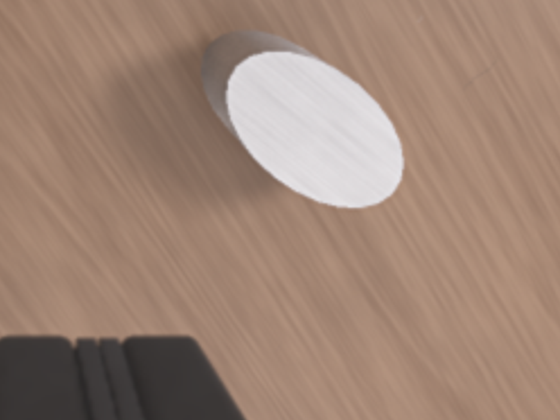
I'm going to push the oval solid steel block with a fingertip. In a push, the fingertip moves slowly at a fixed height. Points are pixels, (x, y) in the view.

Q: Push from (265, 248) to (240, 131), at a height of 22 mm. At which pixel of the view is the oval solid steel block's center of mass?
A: (298, 116)

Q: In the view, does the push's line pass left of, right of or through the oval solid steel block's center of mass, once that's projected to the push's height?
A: Left of it

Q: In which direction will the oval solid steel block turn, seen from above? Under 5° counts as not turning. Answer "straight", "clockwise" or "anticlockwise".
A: clockwise
